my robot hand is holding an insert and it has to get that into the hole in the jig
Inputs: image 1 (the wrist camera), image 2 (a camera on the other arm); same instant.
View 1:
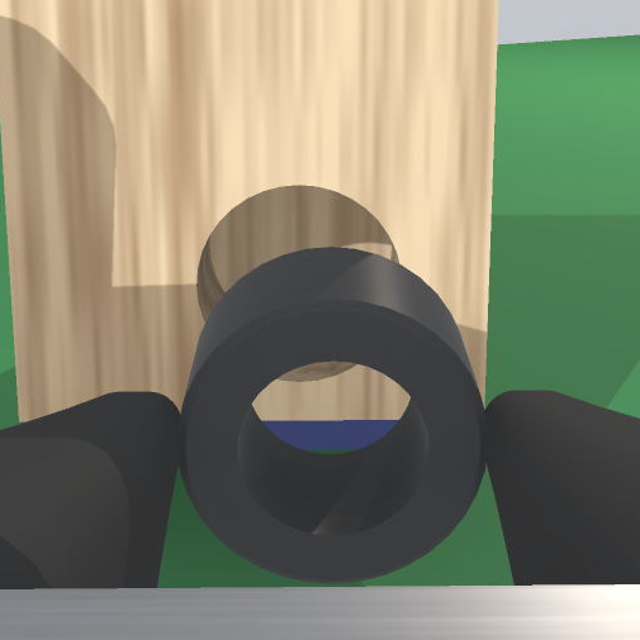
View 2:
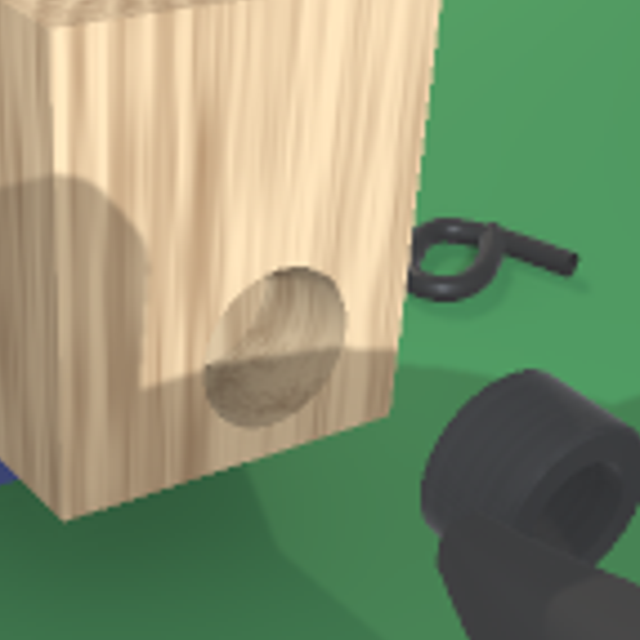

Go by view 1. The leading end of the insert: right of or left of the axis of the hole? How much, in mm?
right, 3.2 mm

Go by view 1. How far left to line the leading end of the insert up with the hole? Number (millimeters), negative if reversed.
3.2

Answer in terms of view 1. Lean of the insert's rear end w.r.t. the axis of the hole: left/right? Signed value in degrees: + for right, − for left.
0

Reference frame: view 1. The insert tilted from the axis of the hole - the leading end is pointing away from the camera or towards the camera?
towards

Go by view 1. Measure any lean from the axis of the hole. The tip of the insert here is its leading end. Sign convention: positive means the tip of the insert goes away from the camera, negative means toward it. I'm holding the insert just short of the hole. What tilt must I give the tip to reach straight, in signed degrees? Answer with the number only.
2

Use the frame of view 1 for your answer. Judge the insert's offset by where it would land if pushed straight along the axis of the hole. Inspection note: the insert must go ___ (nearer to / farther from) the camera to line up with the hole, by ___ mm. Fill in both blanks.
Farther from, 3.8 mm

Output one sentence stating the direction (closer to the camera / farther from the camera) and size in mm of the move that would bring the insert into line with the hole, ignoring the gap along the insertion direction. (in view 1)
Move it 3.8 mm farther from the camera.

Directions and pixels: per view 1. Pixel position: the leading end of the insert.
[330, 378]

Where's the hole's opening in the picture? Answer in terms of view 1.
[299, 285]

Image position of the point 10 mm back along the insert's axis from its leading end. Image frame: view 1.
[332, 424]

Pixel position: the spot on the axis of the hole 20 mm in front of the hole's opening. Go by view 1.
[297, 337]

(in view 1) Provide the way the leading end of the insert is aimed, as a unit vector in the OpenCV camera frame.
[-0.02, -0.28, 0.96]

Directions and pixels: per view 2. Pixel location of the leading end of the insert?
[495, 456]

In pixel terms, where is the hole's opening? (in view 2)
[276, 349]

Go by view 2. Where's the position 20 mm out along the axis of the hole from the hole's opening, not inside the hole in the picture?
[361, 410]

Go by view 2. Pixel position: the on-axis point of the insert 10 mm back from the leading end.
[550, 496]

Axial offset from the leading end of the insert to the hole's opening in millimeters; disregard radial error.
42.8 mm

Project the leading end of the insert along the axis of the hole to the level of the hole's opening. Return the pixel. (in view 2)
[296, 321]

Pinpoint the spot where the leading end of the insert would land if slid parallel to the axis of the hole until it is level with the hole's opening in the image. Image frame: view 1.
[325, 255]

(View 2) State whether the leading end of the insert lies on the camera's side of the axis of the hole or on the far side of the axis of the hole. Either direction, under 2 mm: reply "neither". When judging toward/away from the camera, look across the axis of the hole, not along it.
neither
